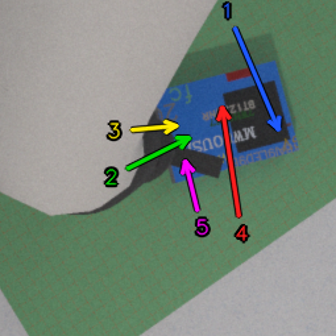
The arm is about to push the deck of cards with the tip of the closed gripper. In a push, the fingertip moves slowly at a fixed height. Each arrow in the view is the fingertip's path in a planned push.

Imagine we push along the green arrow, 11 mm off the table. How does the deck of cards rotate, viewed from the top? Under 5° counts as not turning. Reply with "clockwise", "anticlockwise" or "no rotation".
no rotation
